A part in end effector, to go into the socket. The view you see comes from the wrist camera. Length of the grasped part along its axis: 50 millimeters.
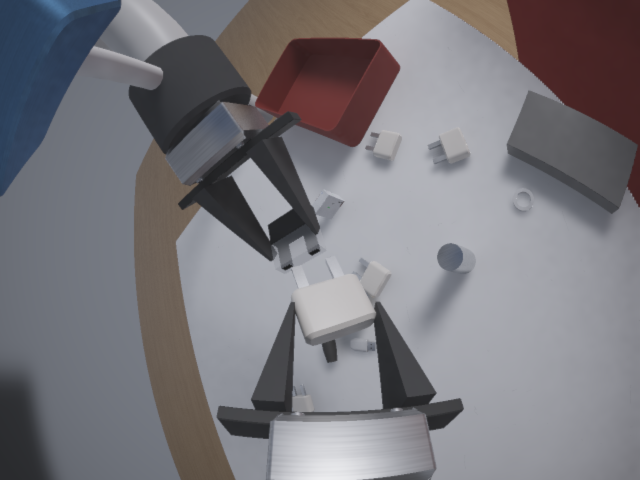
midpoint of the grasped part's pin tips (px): (313, 262)
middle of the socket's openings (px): (300, 260)
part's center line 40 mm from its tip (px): (336, 317)
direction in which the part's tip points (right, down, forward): [-0.33, -0.70, 0.63]
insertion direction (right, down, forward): [-0.24, -0.78, 0.57]
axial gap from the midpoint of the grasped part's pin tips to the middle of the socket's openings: 7 mm
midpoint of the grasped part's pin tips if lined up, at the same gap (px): (302, 268)
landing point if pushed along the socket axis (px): (310, 254)
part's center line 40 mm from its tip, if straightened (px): (329, 322)
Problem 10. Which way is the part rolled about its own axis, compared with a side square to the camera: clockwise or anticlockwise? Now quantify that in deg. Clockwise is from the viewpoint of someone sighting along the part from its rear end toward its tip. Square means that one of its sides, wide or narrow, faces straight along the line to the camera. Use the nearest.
clockwise, 13°
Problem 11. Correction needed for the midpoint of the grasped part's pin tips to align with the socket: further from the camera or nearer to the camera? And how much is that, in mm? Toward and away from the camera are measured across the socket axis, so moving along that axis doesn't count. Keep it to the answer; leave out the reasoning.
further, 4 mm
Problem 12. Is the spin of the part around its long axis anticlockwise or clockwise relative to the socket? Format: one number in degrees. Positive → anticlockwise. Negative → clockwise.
-34
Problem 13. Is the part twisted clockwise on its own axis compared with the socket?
yes
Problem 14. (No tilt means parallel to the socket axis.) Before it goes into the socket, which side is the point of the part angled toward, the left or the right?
It's angled toward the left.
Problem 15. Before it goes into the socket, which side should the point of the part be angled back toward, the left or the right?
It should be angled back toward the right.
